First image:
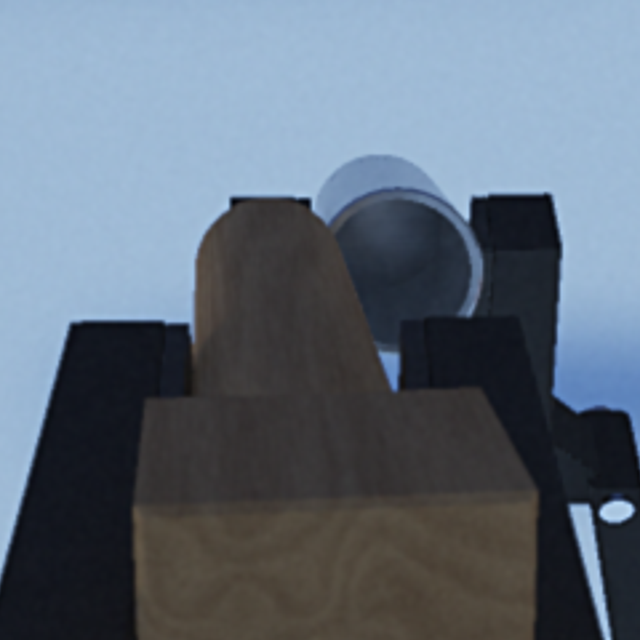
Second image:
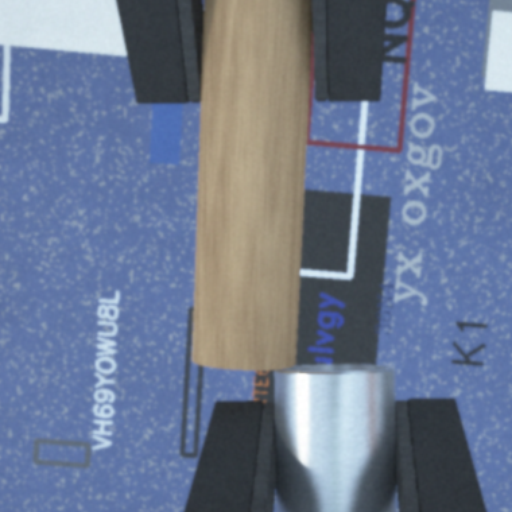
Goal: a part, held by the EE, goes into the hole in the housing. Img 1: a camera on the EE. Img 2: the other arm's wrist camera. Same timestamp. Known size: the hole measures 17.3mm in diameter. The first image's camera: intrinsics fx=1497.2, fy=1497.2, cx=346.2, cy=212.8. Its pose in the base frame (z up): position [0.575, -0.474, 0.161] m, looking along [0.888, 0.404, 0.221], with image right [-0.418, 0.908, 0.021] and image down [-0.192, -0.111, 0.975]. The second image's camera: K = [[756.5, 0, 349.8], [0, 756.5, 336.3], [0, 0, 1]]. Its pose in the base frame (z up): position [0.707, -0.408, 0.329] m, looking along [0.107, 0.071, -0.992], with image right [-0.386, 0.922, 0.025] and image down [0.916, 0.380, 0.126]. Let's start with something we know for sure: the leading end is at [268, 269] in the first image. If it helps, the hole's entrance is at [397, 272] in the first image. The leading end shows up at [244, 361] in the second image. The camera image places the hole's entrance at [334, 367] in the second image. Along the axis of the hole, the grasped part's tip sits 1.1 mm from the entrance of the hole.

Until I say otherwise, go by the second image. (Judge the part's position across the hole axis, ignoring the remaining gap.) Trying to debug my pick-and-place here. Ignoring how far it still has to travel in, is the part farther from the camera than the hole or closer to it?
Farther
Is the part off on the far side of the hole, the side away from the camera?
Yes
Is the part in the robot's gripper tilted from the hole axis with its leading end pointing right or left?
left
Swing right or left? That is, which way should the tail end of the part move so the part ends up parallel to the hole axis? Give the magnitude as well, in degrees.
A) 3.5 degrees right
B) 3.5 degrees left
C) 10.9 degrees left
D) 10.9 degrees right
B
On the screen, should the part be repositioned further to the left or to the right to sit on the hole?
It should be repositioned further to the right.
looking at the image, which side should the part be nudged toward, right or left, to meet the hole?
right
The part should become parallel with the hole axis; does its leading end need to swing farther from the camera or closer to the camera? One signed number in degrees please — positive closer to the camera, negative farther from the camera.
5.7
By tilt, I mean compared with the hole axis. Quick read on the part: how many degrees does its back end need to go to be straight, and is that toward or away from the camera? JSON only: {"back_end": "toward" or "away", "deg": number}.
{"back_end": "away", "deg": 5.7}
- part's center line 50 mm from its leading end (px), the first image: [293, 417]
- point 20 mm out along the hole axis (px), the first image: [409, 303]
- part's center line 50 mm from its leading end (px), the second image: [257, 49]
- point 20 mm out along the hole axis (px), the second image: [333, 246]
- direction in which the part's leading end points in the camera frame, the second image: [-0.06, 0.99, 0.12]
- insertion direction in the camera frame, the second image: [0.01, 1.00, 0.02]
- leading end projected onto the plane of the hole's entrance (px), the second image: [244, 368]
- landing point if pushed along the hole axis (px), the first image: [268, 267]
